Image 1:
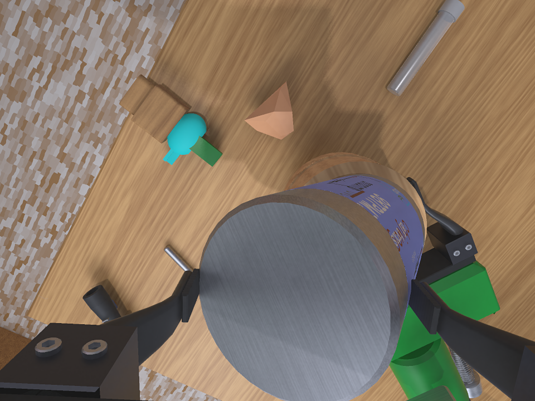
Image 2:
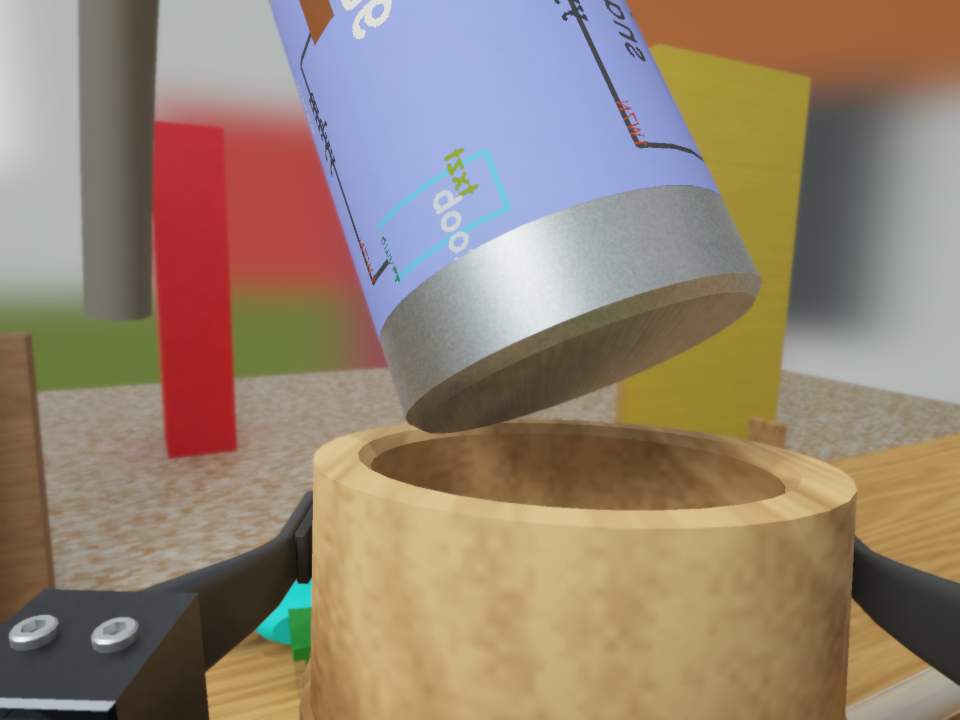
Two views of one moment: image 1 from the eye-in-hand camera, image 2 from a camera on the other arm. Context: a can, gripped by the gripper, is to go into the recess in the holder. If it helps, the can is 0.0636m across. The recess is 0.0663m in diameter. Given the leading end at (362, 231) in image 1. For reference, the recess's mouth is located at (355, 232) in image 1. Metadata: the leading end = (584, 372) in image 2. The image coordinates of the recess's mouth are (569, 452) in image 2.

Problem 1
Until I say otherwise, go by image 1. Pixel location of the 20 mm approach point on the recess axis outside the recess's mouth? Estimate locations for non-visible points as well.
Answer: (364, 242)
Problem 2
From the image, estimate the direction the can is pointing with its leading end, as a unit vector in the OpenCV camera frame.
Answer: [0.45, -0.12, 0.89]
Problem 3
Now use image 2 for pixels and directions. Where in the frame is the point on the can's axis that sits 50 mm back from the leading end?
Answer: (487, 132)
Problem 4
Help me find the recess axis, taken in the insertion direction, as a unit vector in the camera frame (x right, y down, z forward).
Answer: [-0.03, 1.00, 0.04]
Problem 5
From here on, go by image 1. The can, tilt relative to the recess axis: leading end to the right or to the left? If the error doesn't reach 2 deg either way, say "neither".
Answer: Right
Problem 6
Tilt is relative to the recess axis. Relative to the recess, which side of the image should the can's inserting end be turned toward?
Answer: Left
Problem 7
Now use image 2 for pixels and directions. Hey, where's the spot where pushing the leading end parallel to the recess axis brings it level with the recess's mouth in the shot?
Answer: (581, 449)
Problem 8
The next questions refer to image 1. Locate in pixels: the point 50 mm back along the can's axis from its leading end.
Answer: (337, 253)
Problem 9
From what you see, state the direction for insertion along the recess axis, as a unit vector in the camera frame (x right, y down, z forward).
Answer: [0.01, -0.20, 0.98]
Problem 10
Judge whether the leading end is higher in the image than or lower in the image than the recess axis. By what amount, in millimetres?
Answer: Higher, 4.5 mm
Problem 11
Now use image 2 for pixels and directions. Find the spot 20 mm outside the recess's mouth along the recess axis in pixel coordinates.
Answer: (573, 334)
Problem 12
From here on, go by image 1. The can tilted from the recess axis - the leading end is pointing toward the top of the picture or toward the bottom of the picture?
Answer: Down
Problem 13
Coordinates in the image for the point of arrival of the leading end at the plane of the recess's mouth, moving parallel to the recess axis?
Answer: (357, 224)
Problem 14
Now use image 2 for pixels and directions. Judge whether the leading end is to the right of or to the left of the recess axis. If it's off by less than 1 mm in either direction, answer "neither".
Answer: Right
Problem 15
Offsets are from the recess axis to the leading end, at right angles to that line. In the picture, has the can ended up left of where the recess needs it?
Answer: No
